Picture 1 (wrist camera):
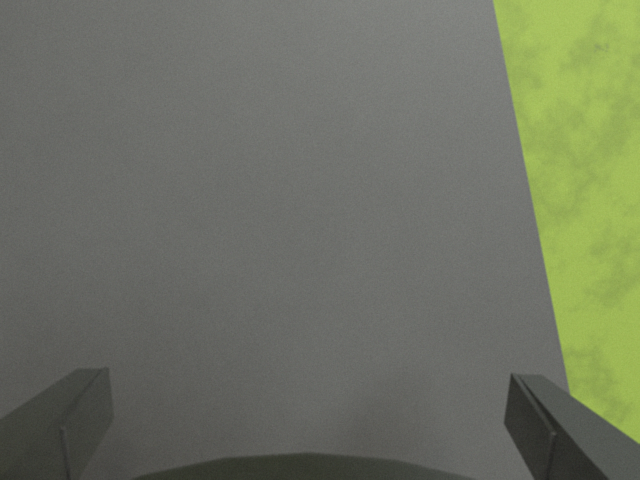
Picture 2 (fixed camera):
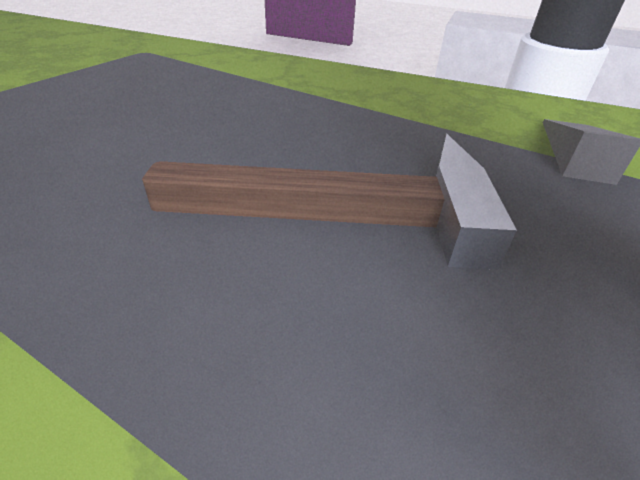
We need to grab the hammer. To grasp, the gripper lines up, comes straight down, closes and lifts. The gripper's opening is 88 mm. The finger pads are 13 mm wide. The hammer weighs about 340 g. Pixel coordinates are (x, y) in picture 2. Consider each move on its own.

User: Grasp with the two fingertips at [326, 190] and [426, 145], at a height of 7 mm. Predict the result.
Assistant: A finger hits the hammer on the way in.

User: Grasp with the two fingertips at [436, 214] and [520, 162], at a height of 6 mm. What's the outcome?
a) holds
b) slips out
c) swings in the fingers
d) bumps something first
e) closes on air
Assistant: d
